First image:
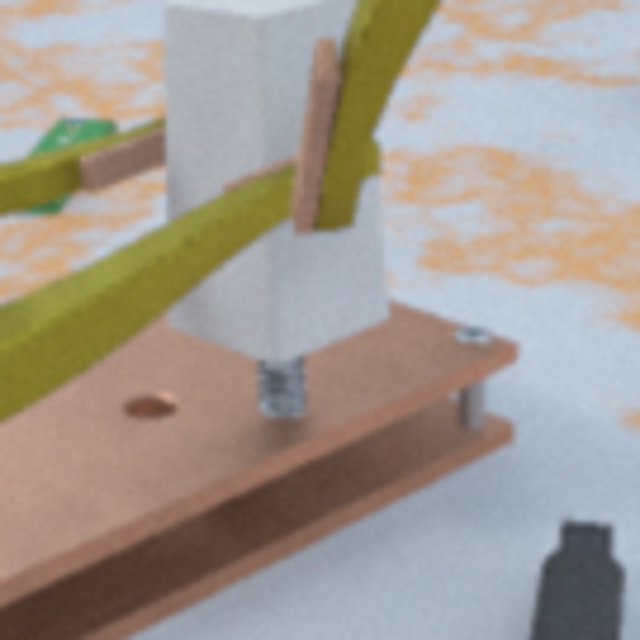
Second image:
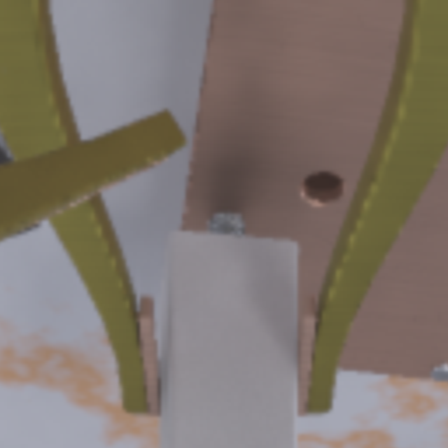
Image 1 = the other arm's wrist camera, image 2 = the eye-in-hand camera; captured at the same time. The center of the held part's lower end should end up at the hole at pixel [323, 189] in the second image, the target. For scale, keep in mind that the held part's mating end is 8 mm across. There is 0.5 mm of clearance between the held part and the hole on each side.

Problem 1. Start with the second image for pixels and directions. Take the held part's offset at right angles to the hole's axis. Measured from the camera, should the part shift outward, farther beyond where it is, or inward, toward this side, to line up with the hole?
Inward
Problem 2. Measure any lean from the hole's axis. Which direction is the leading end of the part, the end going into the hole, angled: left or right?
left
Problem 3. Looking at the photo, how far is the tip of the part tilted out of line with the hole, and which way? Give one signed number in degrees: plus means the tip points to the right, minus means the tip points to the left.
-2°
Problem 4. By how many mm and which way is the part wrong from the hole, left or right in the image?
20.6 mm left
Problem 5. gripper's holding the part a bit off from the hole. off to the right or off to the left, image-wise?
to the left
